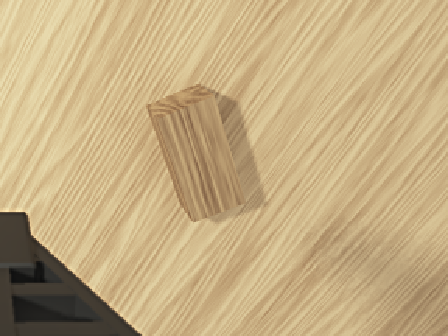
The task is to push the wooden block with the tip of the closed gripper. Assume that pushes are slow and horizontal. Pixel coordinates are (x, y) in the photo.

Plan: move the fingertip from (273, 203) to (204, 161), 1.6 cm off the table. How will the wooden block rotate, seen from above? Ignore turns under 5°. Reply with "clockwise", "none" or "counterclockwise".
clockwise
